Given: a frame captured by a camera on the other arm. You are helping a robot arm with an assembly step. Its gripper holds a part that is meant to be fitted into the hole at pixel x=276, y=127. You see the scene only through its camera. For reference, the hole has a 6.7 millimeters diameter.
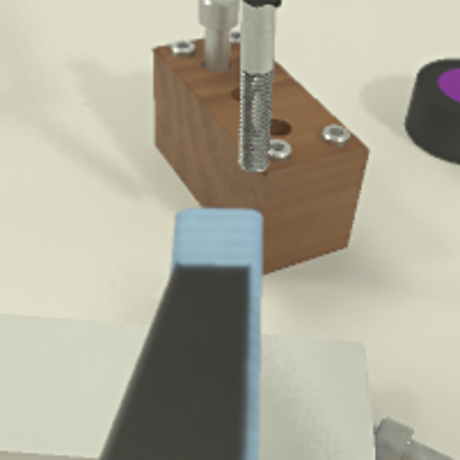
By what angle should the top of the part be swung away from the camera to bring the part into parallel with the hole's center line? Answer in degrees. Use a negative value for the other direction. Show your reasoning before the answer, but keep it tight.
If it were straight, the part would be seen about 55° from end-on
It's seen about 52° from end-on
Its top leans 55 - 52 = 3° closer to the camera, so its bottom points farther from the camera
Final answer: +3
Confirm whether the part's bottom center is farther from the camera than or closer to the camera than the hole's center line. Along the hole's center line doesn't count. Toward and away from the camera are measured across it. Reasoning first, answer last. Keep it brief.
Bottom at (254, 163), hole at (276, 127)
Gap along the axis ≈ 2.3 mm
Pushed straight in, it lands at (253, 172)
Its miss has a component of 47.3 px closer to the camera
Scale that way ≈ 2.78 px/mm
Offset = 47.3 / 2.78 = 17.0 mm
Final answer: Closer
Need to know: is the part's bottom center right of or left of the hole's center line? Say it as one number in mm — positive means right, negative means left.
-3.9
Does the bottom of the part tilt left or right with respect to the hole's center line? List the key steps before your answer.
Bottom at (254, 163)
30 mm back along its center line: (258, 17)
If it were straight, that would be at (268, 14)
The difference has a component of 9.2 px left
At about 6.02 px/mm, that's 9.2 / 6.02 = 1.5 mm
Its top leans asin(1.5 / 30) = 3° that way, so its bottom points right
Final answer: Right
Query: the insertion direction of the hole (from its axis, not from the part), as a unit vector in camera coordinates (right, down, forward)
[-0.07, 0.68, 0.73]
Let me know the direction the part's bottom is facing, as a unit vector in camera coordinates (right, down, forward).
[-0.02, 0.65, 0.76]
